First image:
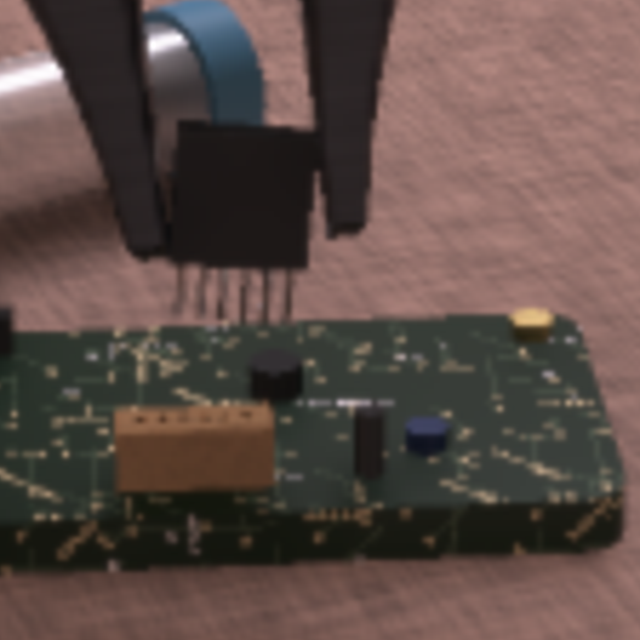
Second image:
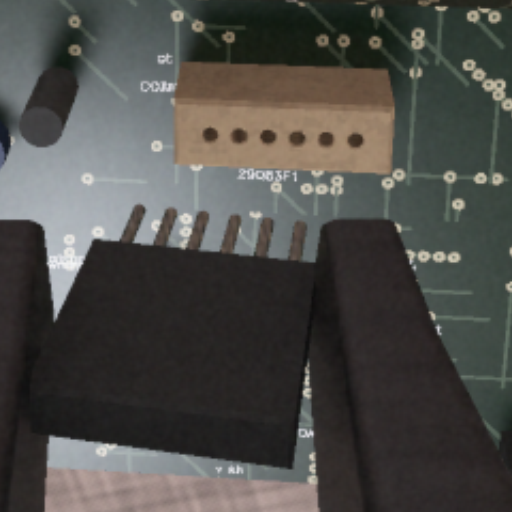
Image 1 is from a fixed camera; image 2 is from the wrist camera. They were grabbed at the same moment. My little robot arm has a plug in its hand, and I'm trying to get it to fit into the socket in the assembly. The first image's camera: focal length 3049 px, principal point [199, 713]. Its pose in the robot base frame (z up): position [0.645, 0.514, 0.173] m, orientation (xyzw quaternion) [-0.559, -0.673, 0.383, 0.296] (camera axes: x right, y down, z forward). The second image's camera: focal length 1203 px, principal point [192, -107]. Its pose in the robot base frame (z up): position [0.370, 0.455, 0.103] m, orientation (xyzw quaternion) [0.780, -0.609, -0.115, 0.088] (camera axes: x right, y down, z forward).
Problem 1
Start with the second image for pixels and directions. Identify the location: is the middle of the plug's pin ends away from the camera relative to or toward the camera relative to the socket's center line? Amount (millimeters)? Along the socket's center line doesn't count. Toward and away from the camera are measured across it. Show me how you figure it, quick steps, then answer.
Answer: The second image: tip at [219, 218], socket at [282, 138]
The first image: tip at [231, 319], socket at [194, 417]
Let g be the gap along the axis, d the offset away from the second image's camera, and s the offset to the right in the second image
s ≈ -4.9 mm
In the second image it looks 6.2 mm out along the axis: 0.46 g + 0.89 d + 0.04 s = 6.2
In the first image it looks 11.4 mm out along the axis: 0.89 g + 0.45 d = 11.4
Solving: g = 12.4 mm, d = 0.8 mm
Answer: Away, 0.8 mm
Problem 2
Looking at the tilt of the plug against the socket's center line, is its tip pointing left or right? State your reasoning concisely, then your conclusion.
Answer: Tip at [219, 218]
20 mm back along its center line: [169, 386]
If it were straight, that would be at [202, 390]
The difference has a component of 34.0 px left
At about 16.07 px/mm, that's 34.0 / 16.07 = 2.1 mm
Its back end leans asin(2.1 / 20) = 6° that way, so its tip points right
Answer: Right
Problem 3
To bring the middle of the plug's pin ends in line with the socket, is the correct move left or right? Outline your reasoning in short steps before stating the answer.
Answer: Tip at [219, 218], socket at [282, 138]
Gap along the axis ≈ 12.5 mm
Pushed straight in, it lands at [226, 142]
Its miss has a component of 56.0 px left
Scale that way ≈ 11.42 px/mm
Offset = 56.0 / 11.42 = 4.9 mm
Answer: Right
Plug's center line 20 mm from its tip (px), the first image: [246, 160]
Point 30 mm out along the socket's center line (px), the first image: [185, 184]
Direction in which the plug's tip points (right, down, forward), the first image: [-0.08, 0.84, 0.53]
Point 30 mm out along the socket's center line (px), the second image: [282, 360]
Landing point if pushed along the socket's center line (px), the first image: [234, 413]
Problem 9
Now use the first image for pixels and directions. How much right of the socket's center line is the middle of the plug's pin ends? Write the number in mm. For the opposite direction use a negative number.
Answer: +4.9
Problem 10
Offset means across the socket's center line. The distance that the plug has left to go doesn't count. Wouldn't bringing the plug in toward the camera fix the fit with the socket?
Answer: Yes
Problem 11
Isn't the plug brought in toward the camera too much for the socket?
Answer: No
